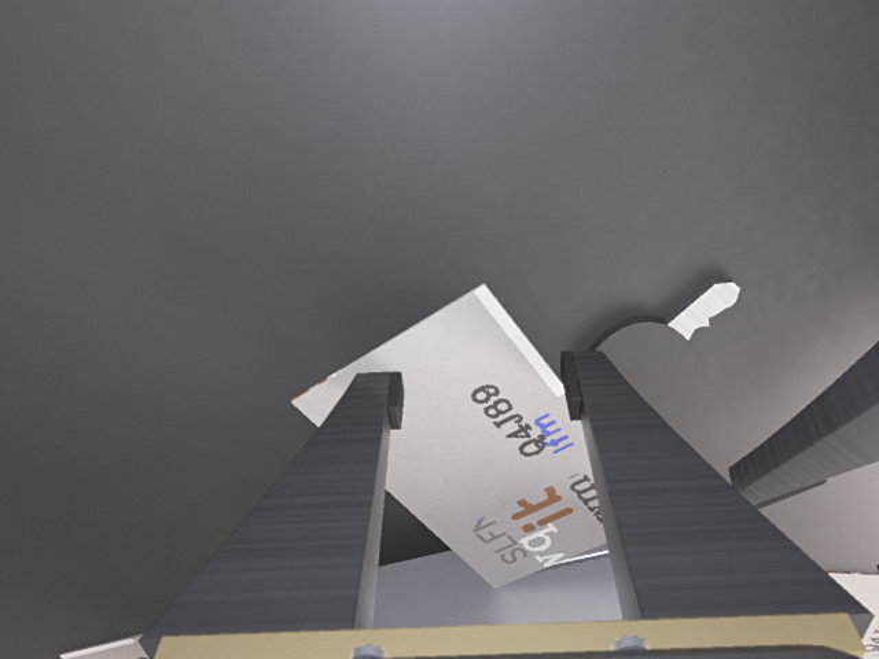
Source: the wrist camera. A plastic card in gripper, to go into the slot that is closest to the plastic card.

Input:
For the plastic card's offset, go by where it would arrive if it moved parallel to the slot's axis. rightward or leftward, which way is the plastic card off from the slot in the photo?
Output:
leftward
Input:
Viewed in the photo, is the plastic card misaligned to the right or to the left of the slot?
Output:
Left
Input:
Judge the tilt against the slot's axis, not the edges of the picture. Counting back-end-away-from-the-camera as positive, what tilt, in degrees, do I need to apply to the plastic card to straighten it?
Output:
-3 degrees
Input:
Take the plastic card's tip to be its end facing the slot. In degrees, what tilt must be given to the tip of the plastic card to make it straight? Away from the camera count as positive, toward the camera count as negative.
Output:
+3°
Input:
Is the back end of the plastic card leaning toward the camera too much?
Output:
No
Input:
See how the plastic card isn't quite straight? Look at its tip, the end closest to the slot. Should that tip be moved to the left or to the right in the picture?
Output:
Left
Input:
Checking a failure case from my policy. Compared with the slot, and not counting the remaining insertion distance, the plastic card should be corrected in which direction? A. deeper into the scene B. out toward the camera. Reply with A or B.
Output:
A
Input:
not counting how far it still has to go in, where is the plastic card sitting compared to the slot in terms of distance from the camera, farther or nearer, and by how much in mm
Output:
nearer, 3 mm
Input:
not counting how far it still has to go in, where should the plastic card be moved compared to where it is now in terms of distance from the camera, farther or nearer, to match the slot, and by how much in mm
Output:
farther, 3 mm
